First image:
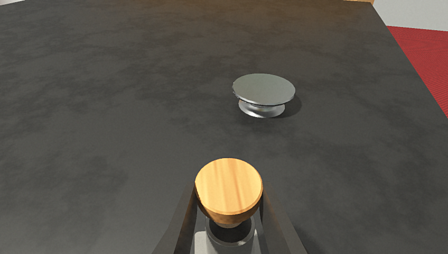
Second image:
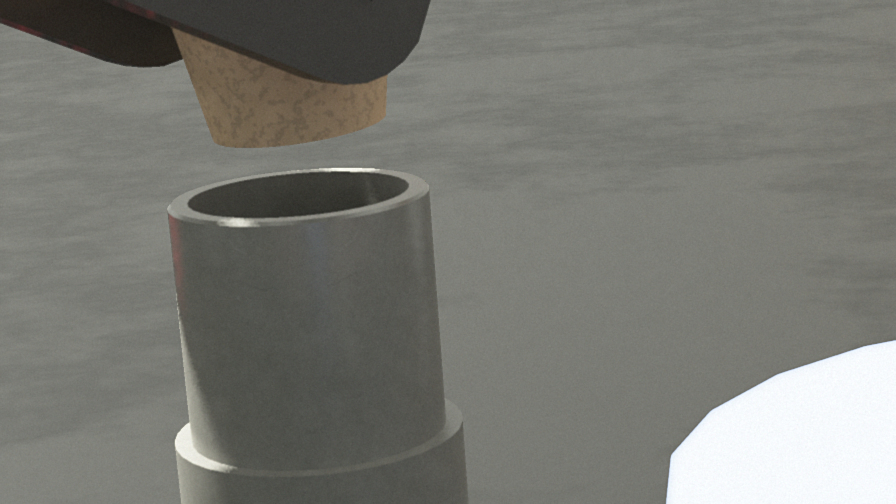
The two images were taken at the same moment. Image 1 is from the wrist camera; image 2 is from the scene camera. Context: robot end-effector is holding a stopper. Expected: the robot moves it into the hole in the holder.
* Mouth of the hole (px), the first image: (230,222)
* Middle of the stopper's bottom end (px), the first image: (228,211)
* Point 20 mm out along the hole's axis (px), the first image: (231,202)
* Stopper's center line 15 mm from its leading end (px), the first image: (228,197)
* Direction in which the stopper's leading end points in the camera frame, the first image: [0.00, 0.75, 0.66]
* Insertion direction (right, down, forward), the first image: [-0.01, 0.80, 0.60]
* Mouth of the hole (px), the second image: (298,193)
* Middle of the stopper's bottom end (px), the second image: (299,126)
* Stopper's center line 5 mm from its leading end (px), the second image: (293,84)
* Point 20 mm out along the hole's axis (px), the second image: (283,24)
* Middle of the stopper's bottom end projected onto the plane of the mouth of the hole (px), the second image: (305,188)
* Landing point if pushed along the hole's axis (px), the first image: (227,219)

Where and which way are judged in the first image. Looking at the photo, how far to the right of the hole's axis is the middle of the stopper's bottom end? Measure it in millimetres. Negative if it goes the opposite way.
-2

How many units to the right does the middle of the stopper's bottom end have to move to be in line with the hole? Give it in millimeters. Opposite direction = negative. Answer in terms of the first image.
2

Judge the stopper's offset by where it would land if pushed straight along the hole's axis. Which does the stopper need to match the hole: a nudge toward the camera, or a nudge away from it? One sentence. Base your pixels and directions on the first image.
It needs a nudge toward the camera.

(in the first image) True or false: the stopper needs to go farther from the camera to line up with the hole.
False

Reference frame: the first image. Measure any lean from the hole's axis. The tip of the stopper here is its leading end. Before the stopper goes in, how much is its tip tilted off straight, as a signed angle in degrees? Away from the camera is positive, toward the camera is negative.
+4°

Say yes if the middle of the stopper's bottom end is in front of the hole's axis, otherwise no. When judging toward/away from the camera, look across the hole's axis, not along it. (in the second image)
No

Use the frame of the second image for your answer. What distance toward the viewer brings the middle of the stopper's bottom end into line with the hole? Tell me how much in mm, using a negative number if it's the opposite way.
2
